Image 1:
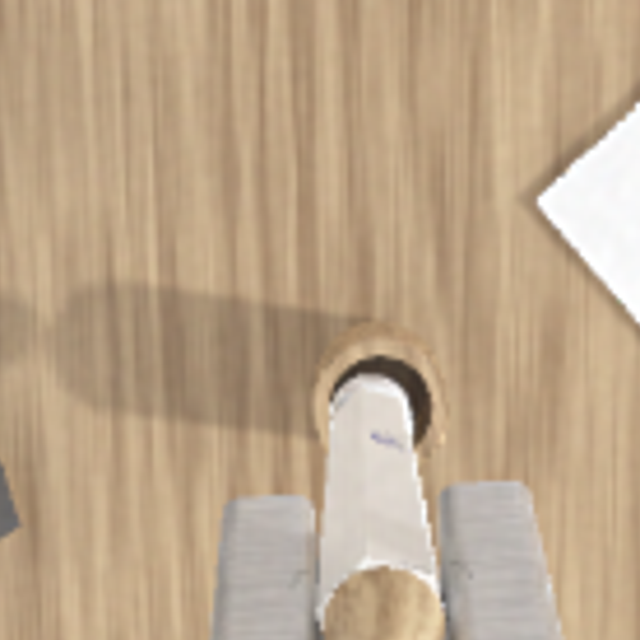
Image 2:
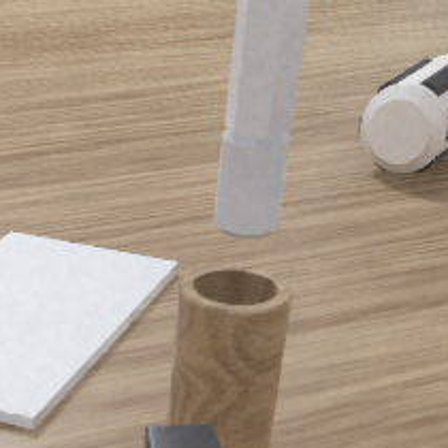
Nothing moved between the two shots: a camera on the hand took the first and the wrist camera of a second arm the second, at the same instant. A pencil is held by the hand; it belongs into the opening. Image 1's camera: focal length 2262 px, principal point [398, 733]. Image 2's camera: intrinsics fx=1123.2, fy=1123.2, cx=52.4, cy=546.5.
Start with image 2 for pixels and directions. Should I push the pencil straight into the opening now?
No. Shift the pencil 1.3 mm to the far side. Then guide it straight in.
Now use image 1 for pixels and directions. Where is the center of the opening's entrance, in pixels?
[380, 408]
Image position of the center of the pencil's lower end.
[370, 414]
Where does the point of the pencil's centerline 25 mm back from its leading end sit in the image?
[372, 440]
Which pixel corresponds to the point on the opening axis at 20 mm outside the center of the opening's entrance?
[382, 427]
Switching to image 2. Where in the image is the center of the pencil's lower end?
[245, 229]
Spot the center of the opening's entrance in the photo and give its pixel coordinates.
[235, 287]
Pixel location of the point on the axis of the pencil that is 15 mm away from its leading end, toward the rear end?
[258, 118]
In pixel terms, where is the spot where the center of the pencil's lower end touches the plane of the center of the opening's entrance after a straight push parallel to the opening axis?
[238, 290]
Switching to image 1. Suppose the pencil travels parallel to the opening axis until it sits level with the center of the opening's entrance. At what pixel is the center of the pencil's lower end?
[369, 405]
